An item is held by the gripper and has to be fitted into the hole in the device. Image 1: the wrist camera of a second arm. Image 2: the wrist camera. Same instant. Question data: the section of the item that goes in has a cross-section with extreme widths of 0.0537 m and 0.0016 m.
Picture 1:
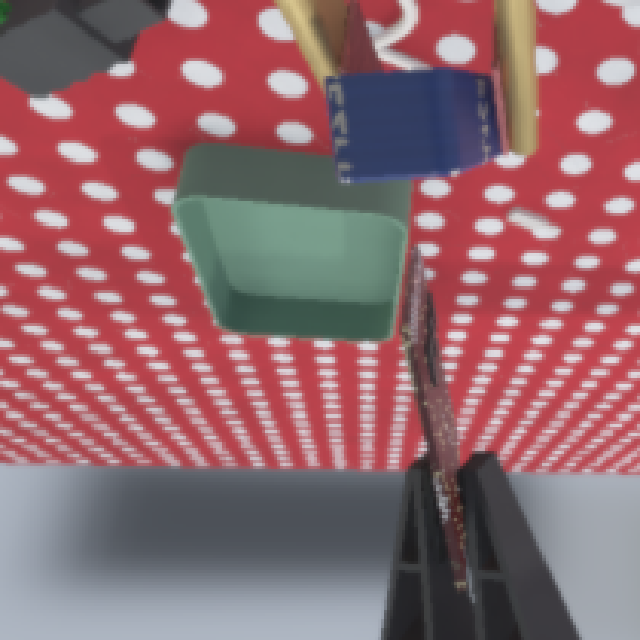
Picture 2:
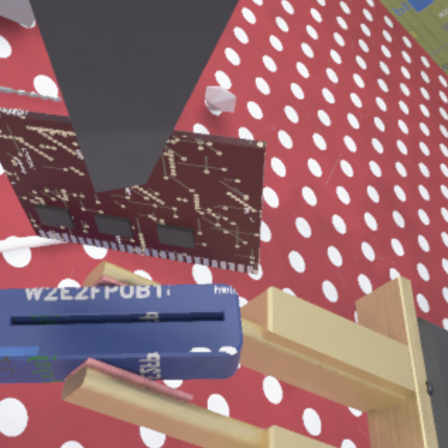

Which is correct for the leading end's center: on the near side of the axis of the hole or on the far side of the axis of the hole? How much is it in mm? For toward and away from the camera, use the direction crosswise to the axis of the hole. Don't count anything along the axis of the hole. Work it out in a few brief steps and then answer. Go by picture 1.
Picture 1: leading end at [410, 278], hole at [443, 163]
Picture 2: leading end at [143, 252], hole at [116, 318]
Let g be the gap along the axis, d the offset away from picture 1's camera, and s the offset to the right in picture 1
s ≈ -8.5 mm
In picture 1 it looks 21.2 mm out along the axis: 1.0 g - 0.07 d = 21.2
In picture 2 it looks 8.6 mm across the axis (right is positive): -0.9 d - 0.43 s = 8.6
Solving: g = 20.8 mm, d = -5.5 mm
Answer: 5.5 mm to the near side
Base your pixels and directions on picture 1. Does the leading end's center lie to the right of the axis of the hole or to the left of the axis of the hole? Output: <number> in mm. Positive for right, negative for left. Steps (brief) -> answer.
Leading end at [410, 278], hole at [443, 163]
Gap along the axis ≈ 20.9 mm
Pushed straight in, it lands at [398, 168]
Its miss has a component of 45.7 px left
Scale that way ≈ 5.35 px/mm
Offset = 45.7 / 5.35 = 8.5 mm
Answer: -8.5
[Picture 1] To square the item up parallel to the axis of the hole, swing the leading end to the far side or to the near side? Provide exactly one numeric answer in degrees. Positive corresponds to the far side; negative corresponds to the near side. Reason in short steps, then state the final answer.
Leading end at [410, 278]
30 mm back along its center line: [440, 418]
If it were straight, that would be at [427, 425]
The difference has a component of 3.5 px to the far side
At about 2.09 px/mm, that's 3.5 / 2.09 = 1.7 mm
Its back end leans asin(1.7 / 30) = 3° that way, so its leading end points to the near side
Answer: 3
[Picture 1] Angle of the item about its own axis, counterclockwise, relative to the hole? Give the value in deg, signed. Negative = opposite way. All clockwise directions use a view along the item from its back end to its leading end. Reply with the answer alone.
-15
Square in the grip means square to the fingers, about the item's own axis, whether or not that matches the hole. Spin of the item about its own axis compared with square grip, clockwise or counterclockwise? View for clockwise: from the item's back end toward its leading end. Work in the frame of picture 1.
clockwise
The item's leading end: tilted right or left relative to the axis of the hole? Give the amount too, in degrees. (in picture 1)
5 deg left
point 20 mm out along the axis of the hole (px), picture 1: [453, 263]
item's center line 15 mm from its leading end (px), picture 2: [136, 220]
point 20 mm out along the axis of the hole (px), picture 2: [111, 279]
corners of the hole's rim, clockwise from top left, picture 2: [10, 316], [223, 311], [224, 319], [9, 324]
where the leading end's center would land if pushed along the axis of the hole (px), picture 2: [146, 294]
